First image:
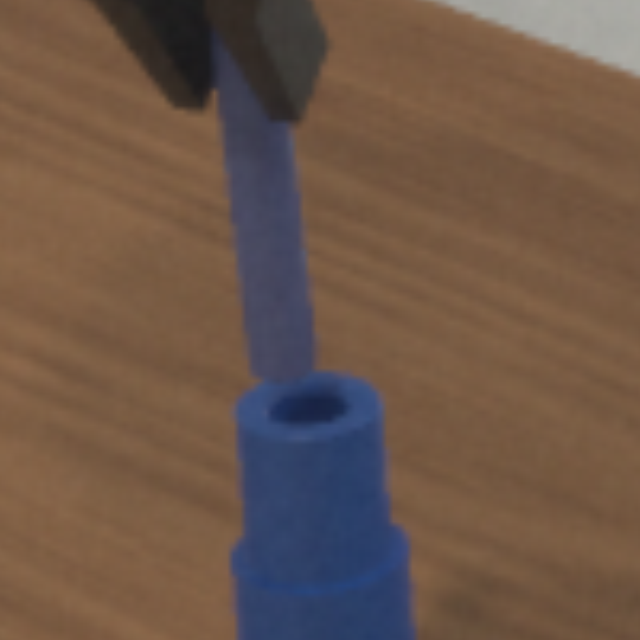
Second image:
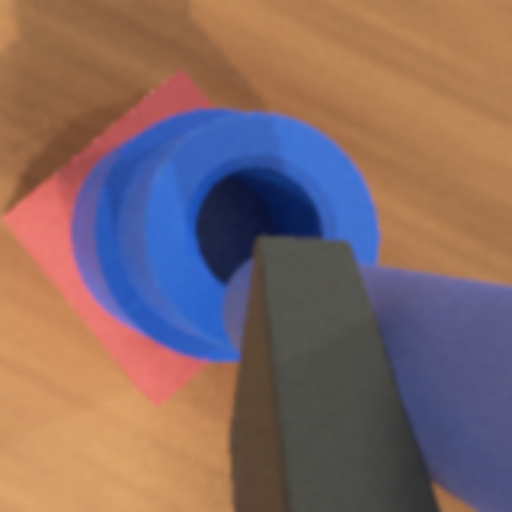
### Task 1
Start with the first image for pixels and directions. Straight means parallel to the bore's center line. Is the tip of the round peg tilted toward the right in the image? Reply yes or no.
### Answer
yes
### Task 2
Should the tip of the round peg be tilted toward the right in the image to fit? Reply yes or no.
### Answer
no
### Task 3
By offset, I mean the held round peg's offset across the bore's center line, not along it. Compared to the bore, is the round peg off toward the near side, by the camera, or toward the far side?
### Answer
Toward the near side, 5.0 mm.
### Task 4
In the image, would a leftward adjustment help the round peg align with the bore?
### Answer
No
